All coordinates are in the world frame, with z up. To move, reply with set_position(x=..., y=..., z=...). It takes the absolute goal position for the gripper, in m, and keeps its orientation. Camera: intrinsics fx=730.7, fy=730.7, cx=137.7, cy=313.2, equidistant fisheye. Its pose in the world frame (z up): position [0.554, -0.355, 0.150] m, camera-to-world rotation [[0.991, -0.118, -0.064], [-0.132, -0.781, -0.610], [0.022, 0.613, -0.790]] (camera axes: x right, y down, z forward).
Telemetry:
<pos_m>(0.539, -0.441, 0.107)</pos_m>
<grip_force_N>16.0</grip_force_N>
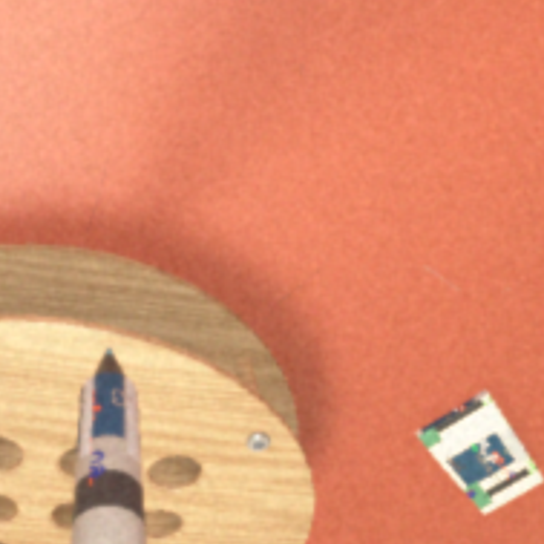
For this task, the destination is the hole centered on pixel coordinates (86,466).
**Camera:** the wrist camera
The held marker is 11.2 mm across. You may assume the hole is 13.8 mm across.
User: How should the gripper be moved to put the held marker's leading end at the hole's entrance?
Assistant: set_position(x=0.527, y=-0.480, z=0.106)
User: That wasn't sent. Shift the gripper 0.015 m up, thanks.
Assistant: set_position(x=0.539, y=-0.441, z=0.122)
